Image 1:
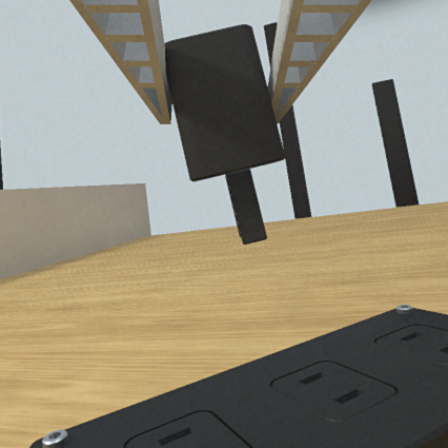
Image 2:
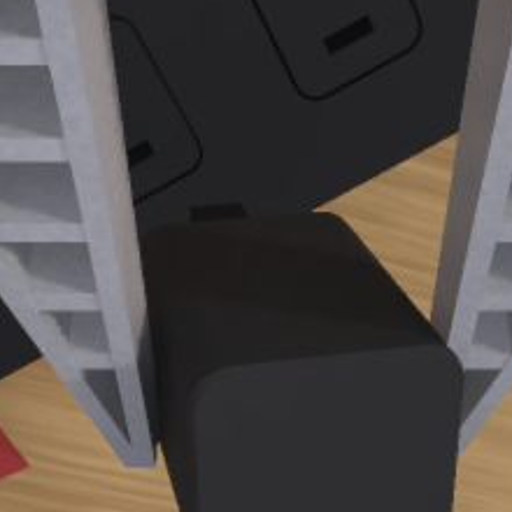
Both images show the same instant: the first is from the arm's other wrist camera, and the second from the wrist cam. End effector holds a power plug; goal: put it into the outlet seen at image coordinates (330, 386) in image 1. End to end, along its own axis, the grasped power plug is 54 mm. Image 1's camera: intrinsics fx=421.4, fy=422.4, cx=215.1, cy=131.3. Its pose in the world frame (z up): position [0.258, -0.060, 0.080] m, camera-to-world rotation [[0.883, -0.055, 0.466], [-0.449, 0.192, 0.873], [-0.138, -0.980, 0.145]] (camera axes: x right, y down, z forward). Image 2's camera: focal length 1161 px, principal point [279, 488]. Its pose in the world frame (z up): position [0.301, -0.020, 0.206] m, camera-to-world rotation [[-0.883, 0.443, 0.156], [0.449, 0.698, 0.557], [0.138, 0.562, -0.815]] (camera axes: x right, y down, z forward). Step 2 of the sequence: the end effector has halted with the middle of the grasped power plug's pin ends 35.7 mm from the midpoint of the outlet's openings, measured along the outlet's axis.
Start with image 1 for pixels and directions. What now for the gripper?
Swing the power plug's rear end 5° to the right and 3° further from the camera, pivoting on its tip. Roll it 27° anticlockwise, as seen from its rear end. Shift the power plug 13.4 mm to the right and 5.3 mm nearer to the camera. Then push it straight in.
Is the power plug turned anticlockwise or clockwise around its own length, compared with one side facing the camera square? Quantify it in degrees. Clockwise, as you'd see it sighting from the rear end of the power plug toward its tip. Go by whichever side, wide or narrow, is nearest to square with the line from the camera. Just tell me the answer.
3° anticlockwise
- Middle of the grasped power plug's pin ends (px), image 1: [252, 238]
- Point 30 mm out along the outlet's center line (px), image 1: [308, 257]
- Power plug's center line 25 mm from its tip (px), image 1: [230, 147]
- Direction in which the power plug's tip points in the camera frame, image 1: [0.23, 0.97, -0.11]
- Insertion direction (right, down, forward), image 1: [0.14, 0.98, -0.15]
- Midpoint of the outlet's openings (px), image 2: [107, 122]
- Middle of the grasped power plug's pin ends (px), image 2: [216, 257]
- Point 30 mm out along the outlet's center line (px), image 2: [111, 193]
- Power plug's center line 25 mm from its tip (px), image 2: [258, 339]
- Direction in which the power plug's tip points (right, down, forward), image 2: [-0.23, -0.53, 0.82]
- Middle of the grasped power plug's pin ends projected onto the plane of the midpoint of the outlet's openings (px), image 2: [194, 164]
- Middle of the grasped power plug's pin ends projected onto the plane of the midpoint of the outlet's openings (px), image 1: [274, 381]
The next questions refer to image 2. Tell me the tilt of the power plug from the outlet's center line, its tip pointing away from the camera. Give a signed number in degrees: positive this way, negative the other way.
+1
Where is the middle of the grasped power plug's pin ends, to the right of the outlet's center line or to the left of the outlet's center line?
Right
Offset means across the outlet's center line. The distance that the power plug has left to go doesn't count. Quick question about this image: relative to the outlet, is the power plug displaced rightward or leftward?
It's displaced rightward.
